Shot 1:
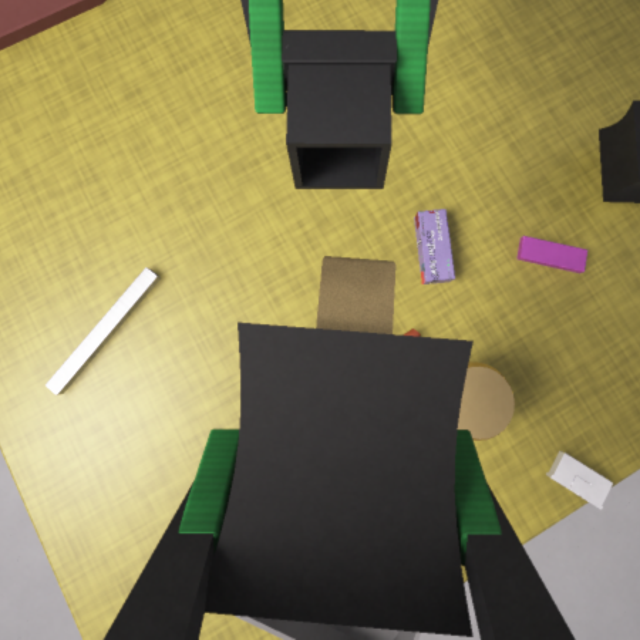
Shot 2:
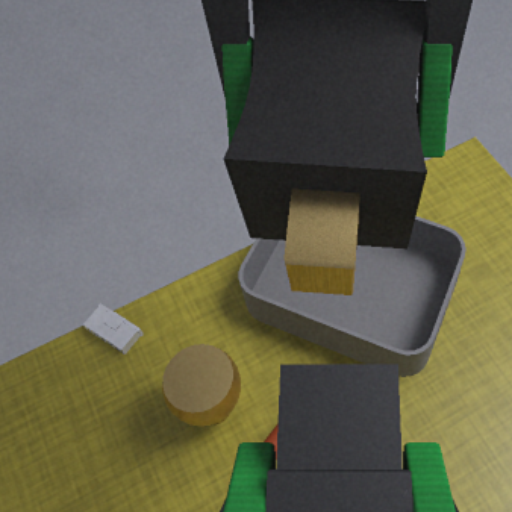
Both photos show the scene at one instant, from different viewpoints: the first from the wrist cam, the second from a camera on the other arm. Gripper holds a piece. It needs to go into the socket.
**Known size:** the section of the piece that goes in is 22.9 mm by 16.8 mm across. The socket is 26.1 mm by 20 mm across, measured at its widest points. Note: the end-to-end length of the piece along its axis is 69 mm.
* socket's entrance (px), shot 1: [339, 168]
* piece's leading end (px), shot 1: [358, 271]
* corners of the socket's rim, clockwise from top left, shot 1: [296, 147], [382, 147], [375, 186], [302, 186]
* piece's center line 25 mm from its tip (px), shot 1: [350, 375]
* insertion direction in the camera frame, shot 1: [0.00, -0.95, 0.31]
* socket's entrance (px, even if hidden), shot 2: [339, 381]
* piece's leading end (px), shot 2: [320, 280]
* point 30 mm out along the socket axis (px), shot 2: [339, 259]
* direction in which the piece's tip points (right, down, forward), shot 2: [-0.08, 0.91, -0.40]
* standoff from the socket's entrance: 26 mm
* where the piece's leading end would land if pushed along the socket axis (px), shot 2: [318, 385]
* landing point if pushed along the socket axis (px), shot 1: [357, 173]
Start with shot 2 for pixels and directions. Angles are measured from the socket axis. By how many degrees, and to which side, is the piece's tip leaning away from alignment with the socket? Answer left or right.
4 degrees, left
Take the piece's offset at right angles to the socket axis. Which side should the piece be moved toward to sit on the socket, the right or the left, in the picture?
right
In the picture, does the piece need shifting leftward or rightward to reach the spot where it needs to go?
It needs shifting rightward.
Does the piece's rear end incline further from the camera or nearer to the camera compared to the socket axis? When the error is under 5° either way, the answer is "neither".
neither
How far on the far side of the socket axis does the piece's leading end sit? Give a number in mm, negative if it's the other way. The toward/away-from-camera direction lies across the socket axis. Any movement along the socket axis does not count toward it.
4
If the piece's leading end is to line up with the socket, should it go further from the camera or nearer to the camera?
nearer
